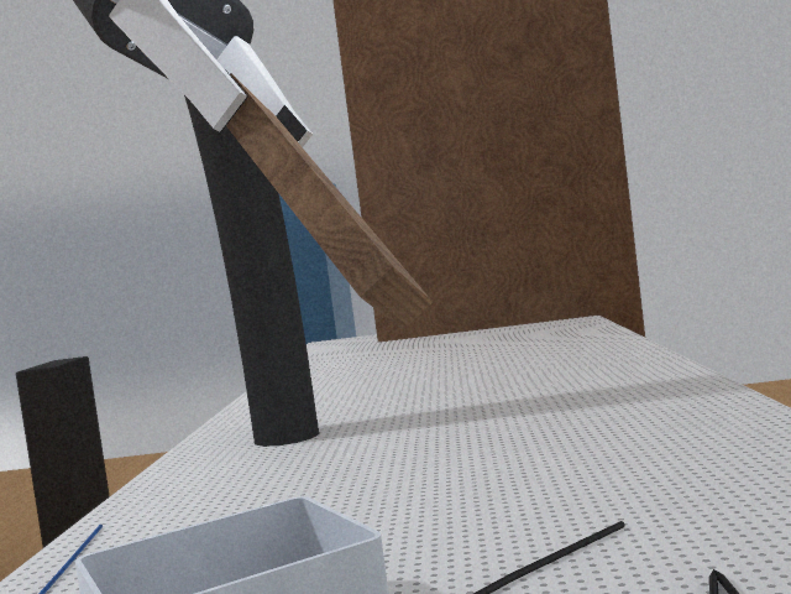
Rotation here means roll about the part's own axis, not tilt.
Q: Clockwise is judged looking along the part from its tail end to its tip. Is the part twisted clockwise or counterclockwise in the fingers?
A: counterclockwise

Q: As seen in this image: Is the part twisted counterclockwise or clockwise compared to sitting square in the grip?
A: clockwise

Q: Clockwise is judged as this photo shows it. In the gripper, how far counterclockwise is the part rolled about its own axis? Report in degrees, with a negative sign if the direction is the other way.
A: -11
